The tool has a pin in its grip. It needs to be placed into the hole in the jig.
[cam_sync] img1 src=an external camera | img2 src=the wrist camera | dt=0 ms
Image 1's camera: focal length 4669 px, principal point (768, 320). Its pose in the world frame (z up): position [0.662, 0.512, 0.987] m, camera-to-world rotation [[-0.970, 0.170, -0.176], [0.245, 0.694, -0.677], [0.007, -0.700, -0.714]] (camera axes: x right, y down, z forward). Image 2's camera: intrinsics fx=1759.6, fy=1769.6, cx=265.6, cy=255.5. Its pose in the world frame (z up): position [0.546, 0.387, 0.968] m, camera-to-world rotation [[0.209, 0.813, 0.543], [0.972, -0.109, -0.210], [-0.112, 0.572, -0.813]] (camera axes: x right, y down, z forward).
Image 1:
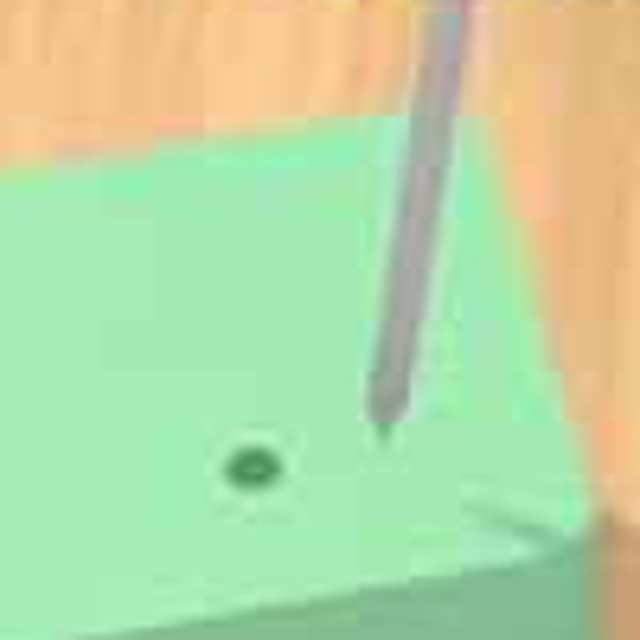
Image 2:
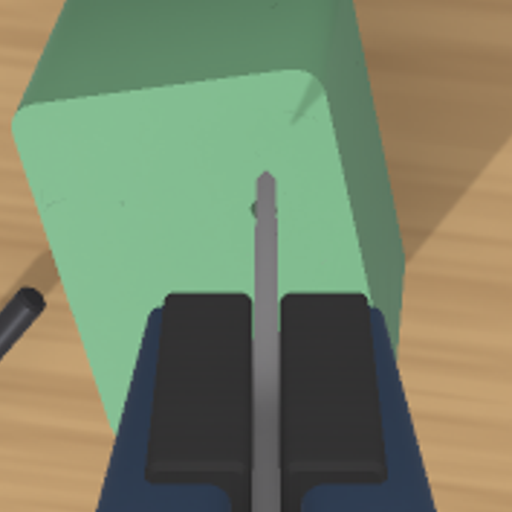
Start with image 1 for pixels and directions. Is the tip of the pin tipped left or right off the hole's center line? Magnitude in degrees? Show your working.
Tip at (380, 438)
30 mm back along its center line: (441, 56)
If it were straight, that would be at (347, 2)
The difference has a component of 87.7 px right
At about 21.46 px/mm, that's 87.7 / 21.46 = 4.1 mm
Its back end leans asin(4.1 / 30) = 8° that way, so its tip points left
Final answer: Left, 8 deg

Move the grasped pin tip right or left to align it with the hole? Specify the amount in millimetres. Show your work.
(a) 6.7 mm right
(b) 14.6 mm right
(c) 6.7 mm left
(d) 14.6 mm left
Tip at (380, 438), hole at (253, 468)
Gap along the axis ≈ 2.7 mm
Pushed straight in, it lands at (383, 473)
Its miss has a component of 128.7 px right
Scale that way ≈ 19.35 px/mm
Offset = 128.7 / 19.35 = 6.7 mm
Final answer: c

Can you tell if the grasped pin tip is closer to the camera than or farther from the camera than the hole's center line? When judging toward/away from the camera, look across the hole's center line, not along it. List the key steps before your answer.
Image 1: tip at (380, 438), hole at (253, 468)
Image 2: tip at (266, 170), hole at (264, 209)
Let g be the gap along the axis, d the offset away from image 1's camera, and s the offset to the right in image 1
s ≈ 6.7 mm
In image 1 it looks 0.9 mm out along the axis: 0.68 g + 0.73 d - 0.01 s = 0.9
In image 2 it looks -0.6 mm across the axis (right is positive): -0.96 d - 0.26 s = -0.6
Solving: g = 2.7 mm, d = -1.2 mm
Final answer: Closer

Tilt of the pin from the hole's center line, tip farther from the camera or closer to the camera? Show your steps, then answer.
Tip at (380, 438)
30 mm back along its center line: (441, 56)
If it were straight, that would be at (347, 2)
The difference has a component of 53.7 px closer to the camera
At about 14.35 px/mm, that's 53.7 / 14.35 = 3.7 mm
Its back end leans asin(3.7 / 30) = 7° that way, so its tip points farther from the camera
Final answer: Farther
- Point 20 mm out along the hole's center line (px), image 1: (224, 191)
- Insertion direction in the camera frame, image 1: [-0.01, 0.70, 0.71]
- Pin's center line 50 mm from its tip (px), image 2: (266, 422)
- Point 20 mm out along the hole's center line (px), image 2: (241, 319)
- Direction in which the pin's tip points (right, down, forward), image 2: [0.00, -0.45, 0.89]
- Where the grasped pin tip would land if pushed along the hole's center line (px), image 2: (268, 157)

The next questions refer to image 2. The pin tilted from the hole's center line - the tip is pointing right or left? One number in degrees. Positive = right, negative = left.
-5
